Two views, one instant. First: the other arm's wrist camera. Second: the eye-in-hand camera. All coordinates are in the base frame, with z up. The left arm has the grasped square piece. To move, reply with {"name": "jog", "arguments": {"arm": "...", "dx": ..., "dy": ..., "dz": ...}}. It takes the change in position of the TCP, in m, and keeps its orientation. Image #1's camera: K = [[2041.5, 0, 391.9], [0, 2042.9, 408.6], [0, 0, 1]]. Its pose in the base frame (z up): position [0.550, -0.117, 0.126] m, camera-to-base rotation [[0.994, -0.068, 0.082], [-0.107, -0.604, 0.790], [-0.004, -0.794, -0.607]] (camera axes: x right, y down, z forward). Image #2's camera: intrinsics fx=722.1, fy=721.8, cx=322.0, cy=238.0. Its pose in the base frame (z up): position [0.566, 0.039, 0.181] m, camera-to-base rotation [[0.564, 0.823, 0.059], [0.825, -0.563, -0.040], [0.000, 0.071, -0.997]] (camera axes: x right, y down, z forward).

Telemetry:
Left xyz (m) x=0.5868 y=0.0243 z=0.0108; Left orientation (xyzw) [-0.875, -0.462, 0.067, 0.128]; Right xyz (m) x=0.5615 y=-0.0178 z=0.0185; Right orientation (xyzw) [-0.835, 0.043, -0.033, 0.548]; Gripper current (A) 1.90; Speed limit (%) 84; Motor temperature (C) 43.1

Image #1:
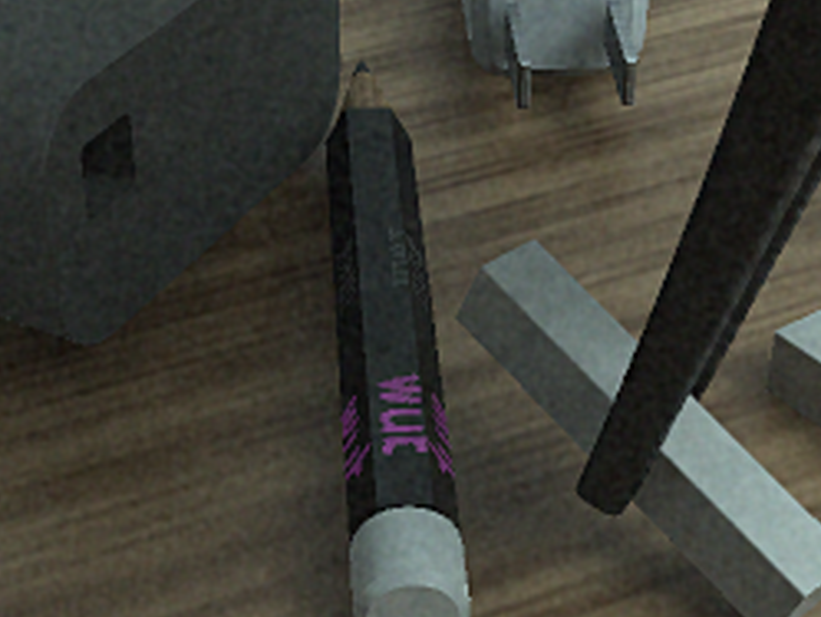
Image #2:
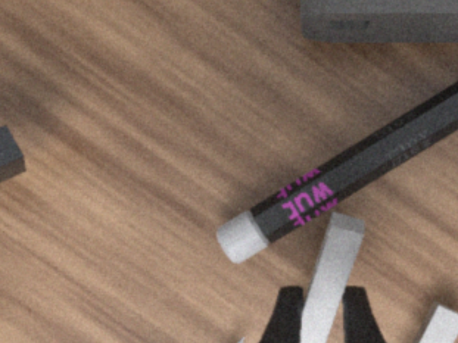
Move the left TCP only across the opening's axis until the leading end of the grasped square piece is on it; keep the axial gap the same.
{"name": "jog", "arguments": {"arm": "left", "dx": 0.0000, "dy": 0.0000, "dz": 0.0001}}
